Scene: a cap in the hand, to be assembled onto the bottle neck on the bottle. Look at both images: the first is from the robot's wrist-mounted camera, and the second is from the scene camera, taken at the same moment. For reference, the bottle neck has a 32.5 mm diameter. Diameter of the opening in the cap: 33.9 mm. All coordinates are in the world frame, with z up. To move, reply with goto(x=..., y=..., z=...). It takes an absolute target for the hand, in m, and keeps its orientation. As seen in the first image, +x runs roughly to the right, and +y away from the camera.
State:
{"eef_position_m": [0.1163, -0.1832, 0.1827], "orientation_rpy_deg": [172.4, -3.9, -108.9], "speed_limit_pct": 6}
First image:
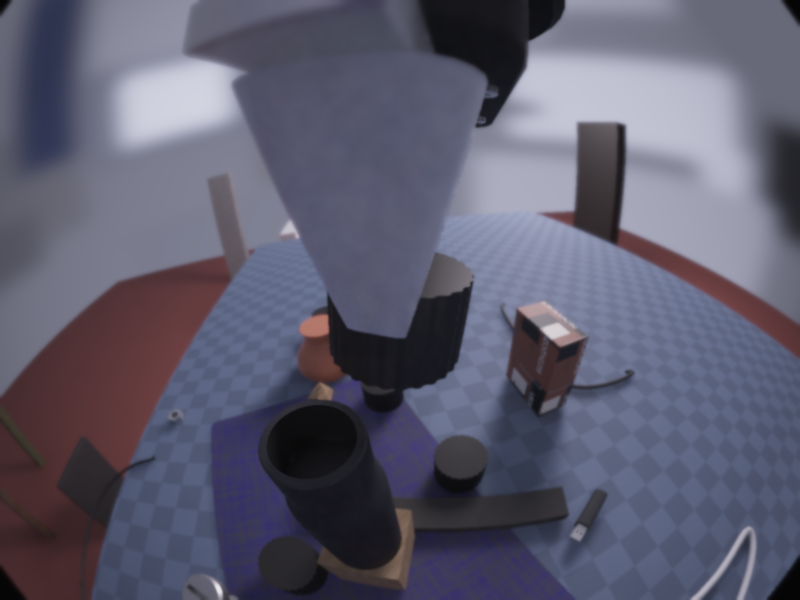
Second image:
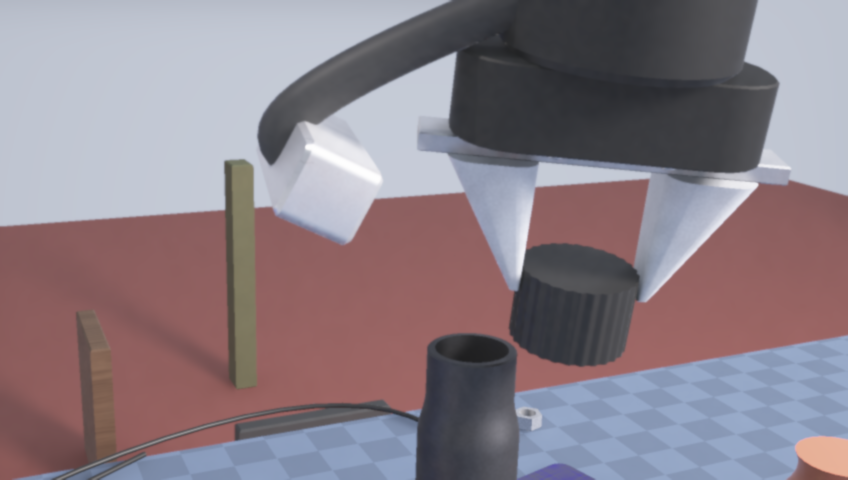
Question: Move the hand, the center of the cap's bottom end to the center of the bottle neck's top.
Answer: goto(x=0.0891, y=-0.2058, z=0.1703)

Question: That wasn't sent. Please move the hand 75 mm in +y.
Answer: goto(x=0.1163, y=-0.1082, z=0.1827)

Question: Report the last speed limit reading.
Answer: 6%
